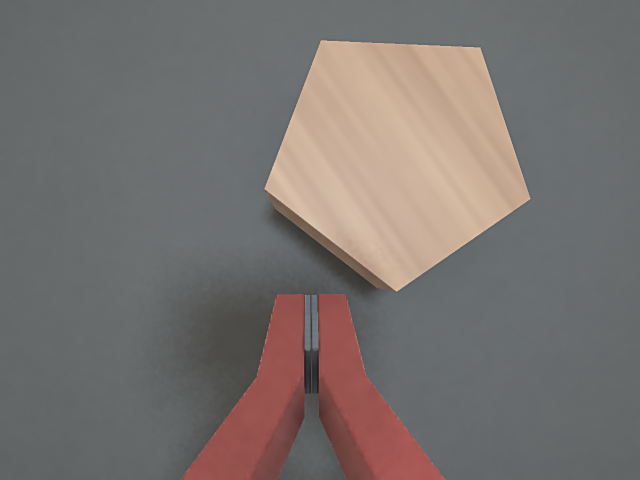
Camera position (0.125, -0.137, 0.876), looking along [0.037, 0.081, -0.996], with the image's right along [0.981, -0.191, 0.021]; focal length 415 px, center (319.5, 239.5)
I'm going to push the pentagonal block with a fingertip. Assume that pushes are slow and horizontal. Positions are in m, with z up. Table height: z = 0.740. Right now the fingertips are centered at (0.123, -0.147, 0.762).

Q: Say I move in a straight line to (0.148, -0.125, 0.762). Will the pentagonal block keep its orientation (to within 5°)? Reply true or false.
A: false
